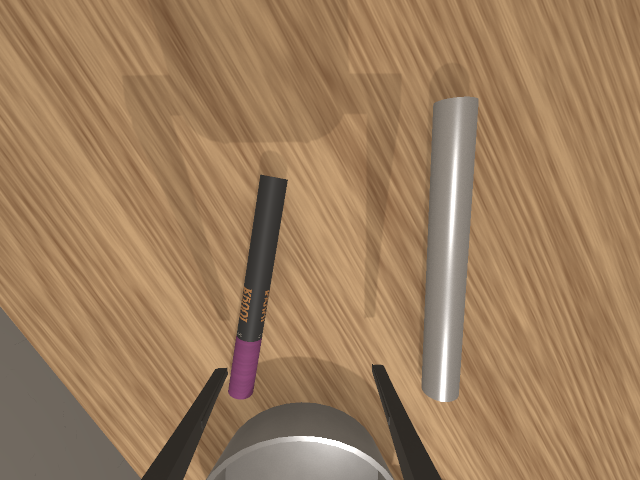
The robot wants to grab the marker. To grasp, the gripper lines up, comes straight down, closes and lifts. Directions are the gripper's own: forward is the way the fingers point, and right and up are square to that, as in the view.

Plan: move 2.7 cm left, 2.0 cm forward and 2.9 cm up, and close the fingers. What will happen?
It's held firmly, and lifts cleanly.

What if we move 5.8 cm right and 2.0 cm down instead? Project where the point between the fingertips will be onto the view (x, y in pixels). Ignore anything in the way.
(397, 396)

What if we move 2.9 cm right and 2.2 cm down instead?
(349, 401)

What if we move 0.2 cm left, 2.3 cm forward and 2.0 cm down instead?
(299, 375)

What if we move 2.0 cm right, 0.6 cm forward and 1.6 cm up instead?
(333, 338)

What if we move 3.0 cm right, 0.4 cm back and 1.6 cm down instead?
(352, 398)

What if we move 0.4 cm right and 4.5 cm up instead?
(305, 295)

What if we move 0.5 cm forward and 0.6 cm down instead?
(300, 373)

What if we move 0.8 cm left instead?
(287, 369)
